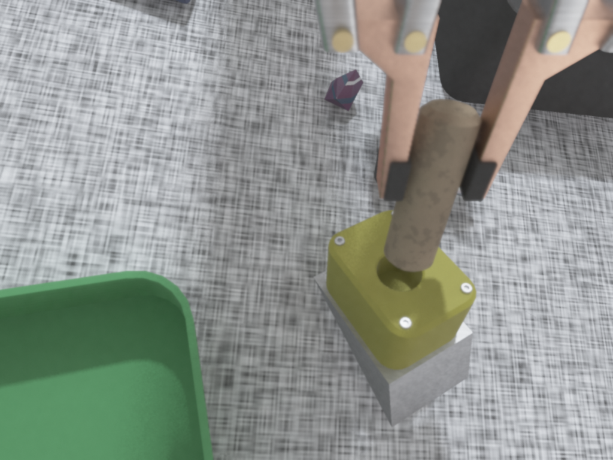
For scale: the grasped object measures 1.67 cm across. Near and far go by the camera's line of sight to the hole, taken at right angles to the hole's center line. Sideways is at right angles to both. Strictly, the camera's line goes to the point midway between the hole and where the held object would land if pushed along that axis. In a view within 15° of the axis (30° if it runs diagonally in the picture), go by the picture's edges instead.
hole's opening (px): (399, 270)
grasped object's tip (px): (407, 259)
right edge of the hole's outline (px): (422, 277)
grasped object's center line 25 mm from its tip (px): (426, 195)
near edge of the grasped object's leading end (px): (404, 270)
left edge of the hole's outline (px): (377, 264)
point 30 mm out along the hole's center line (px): (414, 216)
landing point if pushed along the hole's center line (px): (400, 282)
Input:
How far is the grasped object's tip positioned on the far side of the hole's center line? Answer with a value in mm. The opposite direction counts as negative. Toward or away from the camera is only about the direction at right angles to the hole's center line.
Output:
-5
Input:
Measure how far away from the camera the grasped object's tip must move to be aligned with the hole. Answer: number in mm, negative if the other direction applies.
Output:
+5
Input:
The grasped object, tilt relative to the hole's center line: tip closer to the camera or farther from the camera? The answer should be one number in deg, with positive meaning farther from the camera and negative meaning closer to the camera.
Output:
-16
